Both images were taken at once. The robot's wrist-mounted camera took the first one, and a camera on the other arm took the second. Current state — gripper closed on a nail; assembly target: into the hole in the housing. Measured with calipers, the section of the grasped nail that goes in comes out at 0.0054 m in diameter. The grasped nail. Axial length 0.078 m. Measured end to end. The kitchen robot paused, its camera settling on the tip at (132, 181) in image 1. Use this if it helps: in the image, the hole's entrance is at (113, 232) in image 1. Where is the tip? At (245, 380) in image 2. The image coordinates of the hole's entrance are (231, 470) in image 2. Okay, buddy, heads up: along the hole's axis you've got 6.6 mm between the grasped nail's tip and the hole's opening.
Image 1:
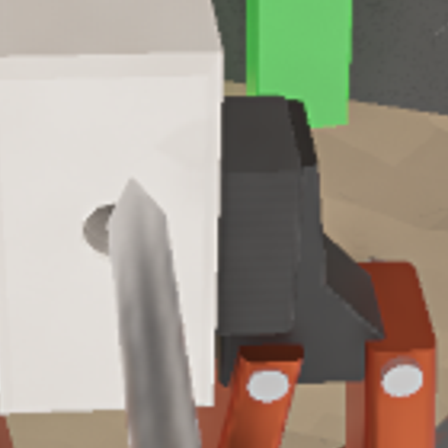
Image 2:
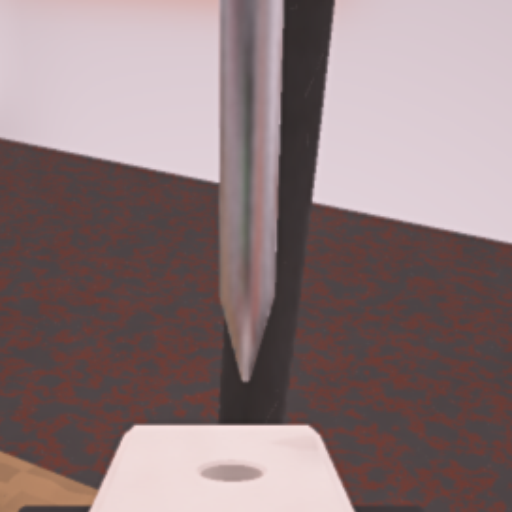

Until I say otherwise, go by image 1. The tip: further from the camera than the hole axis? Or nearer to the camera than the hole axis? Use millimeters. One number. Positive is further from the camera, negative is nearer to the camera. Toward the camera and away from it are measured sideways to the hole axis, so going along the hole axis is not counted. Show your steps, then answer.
Image 1: tip at (132, 181), hole at (113, 232)
Image 2: tip at (245, 380), hole at (231, 470)
Let g be the gap along the axis, d the offset away from image 1's camera, and s the offset to the right in image 1
s ≈ 2.3 mm
In image 1 it looks -4.5 mm out along the axis: 0.51 g + 0.86 d - 0.01 s = -4.5
In image 2 it looks 9.1 mm out along the axis: 0.95 g - 0.31 d + 0.03 s = 9.1
Solving: g = 6.5 mm, d = -9.1 mm
Answer: -9.1
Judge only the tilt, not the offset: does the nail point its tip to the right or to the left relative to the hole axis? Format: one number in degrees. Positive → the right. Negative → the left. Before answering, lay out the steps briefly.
Tip at (132, 181)
30 mm back along its center line: (155, 365)
If it were straight, that would be at (155, 365)
The difference has a component of 0.0 px to the left
At about 12.56 px/mm, that's 0.0 / 12.56 = 0.0 mm
Its back end leans asin(0.0 / 30) = 0° that way
Answer: 0
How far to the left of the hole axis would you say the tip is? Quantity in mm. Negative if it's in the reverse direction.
-2.3
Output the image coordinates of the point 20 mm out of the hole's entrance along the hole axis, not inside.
(125, 345)
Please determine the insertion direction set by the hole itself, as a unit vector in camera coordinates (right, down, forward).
[-0.09, -0.61, 0.79]
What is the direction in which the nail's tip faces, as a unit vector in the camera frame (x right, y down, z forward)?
[-0.09, -0.61, 0.79]
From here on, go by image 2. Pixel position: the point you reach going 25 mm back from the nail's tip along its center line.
(249, 88)
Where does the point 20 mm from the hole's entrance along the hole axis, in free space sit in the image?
(233, 237)
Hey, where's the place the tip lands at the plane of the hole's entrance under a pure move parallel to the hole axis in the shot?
(244, 443)
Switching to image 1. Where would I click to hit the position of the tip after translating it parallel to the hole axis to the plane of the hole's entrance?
(128, 148)
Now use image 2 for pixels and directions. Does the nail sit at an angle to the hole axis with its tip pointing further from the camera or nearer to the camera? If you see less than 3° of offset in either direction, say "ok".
ok
